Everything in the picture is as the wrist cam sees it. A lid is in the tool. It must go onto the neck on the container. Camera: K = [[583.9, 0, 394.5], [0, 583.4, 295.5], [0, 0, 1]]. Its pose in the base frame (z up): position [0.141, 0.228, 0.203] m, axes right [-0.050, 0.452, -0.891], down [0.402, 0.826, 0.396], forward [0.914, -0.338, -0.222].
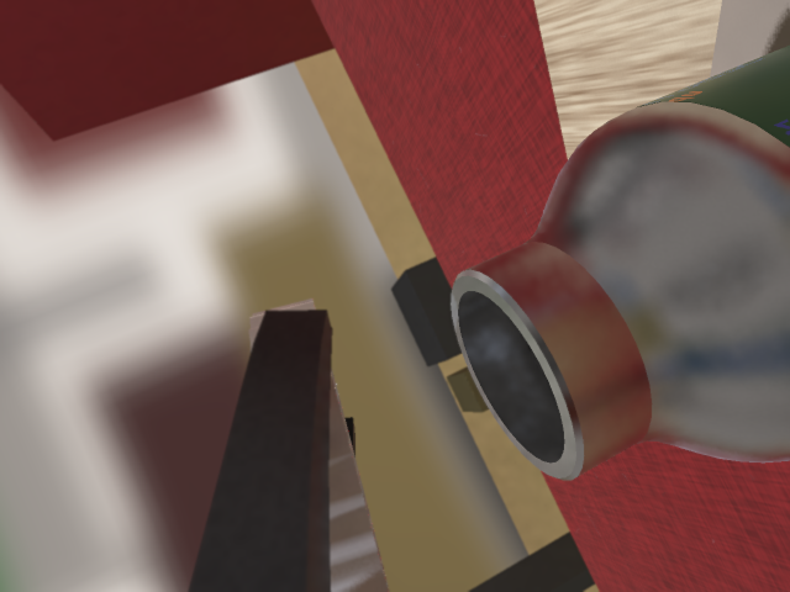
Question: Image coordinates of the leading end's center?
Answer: (350, 444)
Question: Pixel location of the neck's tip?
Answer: (505, 376)
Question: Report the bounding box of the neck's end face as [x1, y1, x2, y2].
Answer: [451, 276, 575, 478]
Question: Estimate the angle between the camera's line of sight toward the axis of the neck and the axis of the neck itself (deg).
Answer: 71°
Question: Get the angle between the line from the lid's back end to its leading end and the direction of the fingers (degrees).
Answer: 74°
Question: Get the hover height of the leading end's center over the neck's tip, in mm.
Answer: 40.3 mm
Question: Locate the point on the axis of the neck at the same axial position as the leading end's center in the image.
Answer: (350, 453)
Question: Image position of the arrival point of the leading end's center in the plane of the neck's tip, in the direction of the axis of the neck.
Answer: (524, 357)
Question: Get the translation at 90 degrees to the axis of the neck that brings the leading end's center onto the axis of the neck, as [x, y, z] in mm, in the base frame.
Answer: [16.5, -0.8, 0.0]
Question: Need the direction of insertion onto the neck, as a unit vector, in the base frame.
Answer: [0.00, 0.00, -1.00]
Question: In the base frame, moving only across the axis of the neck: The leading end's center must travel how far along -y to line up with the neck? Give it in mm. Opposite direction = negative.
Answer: 0.8
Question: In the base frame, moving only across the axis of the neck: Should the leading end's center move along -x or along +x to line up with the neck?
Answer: +x
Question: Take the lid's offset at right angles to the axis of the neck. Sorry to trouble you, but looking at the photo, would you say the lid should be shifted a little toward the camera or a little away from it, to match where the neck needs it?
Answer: away
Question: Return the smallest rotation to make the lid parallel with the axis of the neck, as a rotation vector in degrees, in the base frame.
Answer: [-10, -2, 0]
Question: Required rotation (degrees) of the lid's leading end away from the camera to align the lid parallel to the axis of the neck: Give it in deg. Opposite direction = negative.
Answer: 3
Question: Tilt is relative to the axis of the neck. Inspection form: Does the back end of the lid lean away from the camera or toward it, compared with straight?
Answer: The back end leans 3° away from the camera.
